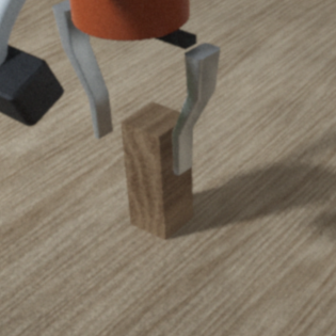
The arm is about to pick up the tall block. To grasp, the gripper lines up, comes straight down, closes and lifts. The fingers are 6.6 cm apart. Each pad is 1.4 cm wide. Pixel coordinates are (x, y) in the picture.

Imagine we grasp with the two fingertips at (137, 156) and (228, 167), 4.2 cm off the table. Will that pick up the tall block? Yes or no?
No
